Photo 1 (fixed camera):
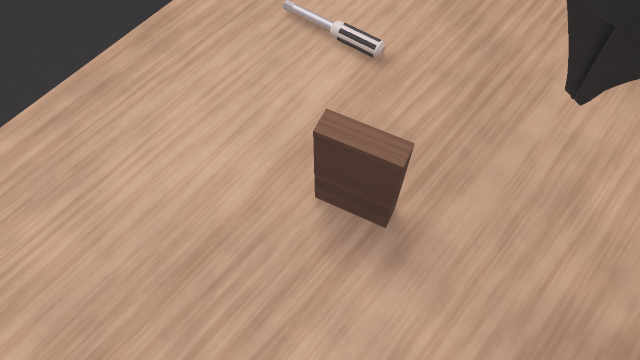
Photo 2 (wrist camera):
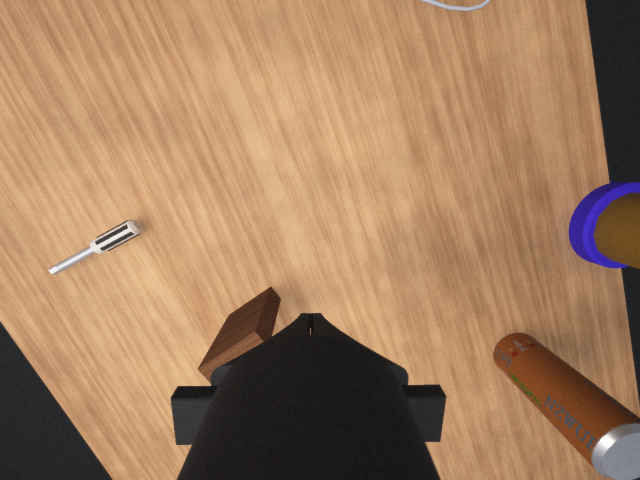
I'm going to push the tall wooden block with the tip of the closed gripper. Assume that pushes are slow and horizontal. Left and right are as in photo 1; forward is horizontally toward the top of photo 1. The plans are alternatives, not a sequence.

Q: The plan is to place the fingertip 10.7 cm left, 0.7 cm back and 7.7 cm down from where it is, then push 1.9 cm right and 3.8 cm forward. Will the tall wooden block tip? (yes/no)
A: yes

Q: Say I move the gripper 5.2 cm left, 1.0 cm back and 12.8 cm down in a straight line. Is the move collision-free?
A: No.

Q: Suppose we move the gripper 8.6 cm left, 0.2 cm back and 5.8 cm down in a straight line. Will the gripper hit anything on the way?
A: No
